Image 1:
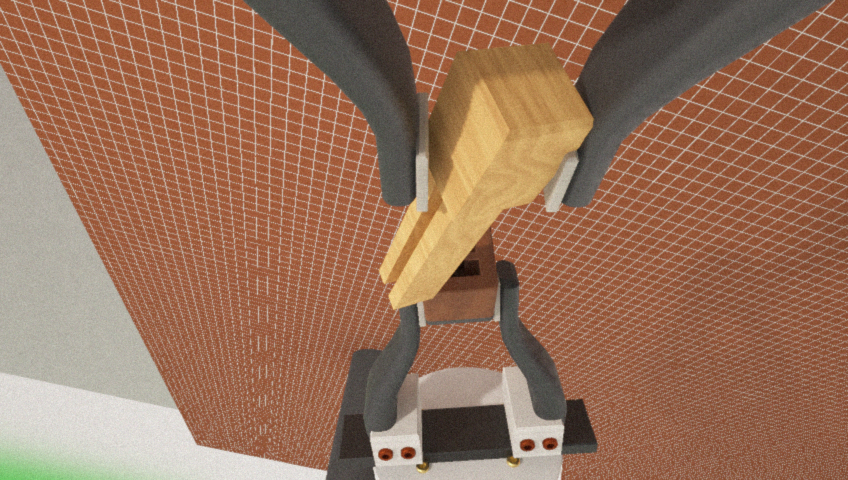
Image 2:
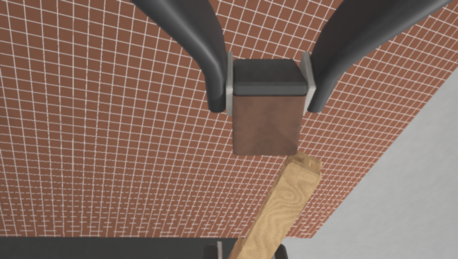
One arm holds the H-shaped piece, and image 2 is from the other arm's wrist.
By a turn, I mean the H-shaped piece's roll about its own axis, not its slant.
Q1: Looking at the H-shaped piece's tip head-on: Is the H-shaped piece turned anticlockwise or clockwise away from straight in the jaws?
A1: clockwise

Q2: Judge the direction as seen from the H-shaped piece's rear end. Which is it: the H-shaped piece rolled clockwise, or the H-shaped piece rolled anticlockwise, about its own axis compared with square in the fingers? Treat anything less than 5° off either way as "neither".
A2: anticlockwise

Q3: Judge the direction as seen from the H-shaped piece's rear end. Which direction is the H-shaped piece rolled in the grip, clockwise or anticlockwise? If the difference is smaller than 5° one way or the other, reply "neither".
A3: anticlockwise

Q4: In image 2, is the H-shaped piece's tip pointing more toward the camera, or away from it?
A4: toward
